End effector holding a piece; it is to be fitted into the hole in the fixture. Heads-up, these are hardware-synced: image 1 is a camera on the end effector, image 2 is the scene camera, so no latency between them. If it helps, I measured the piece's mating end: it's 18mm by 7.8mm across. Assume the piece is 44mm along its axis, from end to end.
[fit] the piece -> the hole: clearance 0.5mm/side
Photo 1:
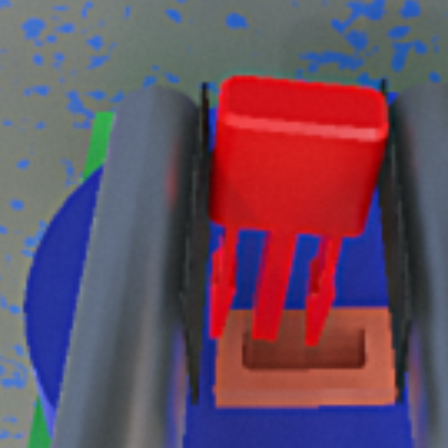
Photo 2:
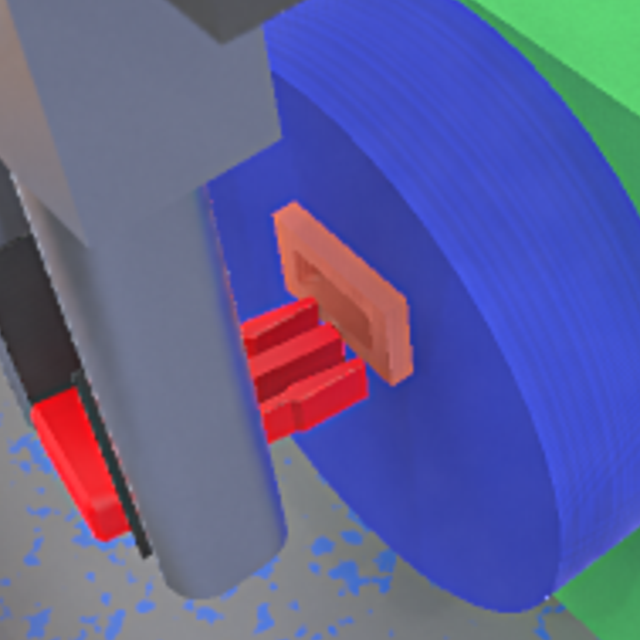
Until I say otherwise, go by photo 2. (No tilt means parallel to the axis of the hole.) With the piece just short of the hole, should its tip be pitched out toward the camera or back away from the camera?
Back away from the camera

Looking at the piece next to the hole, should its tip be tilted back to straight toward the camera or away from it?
Its tip should be tilted back away from the camera.

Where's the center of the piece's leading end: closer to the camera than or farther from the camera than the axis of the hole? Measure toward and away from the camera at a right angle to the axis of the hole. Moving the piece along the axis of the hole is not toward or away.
Closer

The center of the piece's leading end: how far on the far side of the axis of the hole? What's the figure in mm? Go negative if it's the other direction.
-2.0

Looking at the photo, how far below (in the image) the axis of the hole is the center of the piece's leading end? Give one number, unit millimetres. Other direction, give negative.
6.3

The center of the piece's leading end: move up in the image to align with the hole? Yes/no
Yes
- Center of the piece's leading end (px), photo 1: [264, 322]
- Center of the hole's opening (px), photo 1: [305, 348]
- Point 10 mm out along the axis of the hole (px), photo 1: [305, 305]
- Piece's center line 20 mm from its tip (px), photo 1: [281, 233]
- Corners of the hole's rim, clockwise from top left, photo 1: [243, 327], [365, 326], [368, 368], [242, 370]
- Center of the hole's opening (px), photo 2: [332, 300]
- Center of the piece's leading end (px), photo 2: [339, 345]
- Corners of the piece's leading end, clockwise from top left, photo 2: [311, 294], [365, 363], [368, 397], [316, 328]
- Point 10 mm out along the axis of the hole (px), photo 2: [279, 333]
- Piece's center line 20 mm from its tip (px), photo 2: [219, 402]
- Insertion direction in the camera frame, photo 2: [0.76, -0.52, 0.39]
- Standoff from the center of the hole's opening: 3.7 mm
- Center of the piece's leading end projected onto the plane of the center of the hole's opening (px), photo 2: [359, 332]
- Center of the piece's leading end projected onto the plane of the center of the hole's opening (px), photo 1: [264, 338]
